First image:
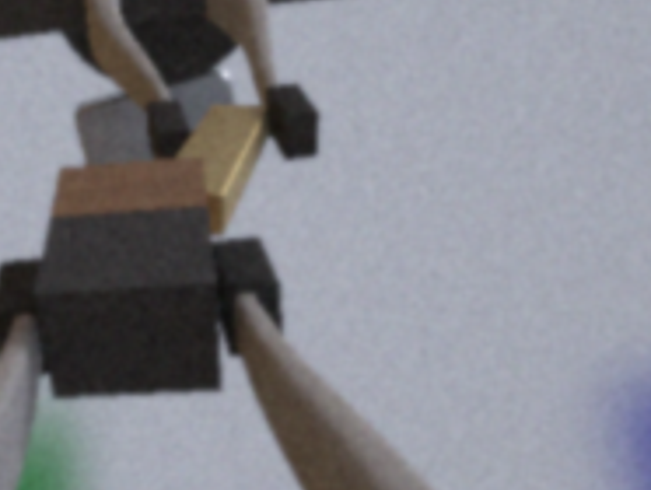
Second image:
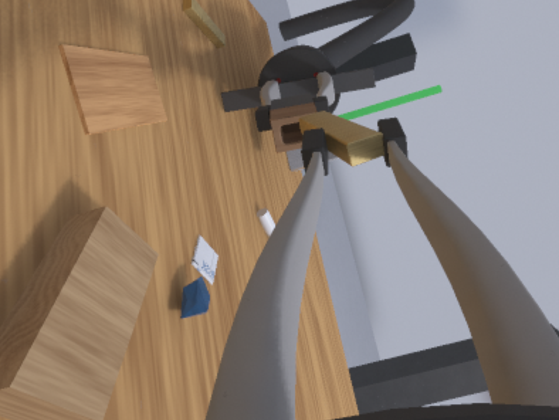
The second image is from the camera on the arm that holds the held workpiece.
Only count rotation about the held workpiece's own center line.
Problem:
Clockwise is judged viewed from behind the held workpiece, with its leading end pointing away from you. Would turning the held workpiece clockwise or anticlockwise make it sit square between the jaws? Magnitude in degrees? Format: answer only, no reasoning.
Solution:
Clockwise, 2.2°
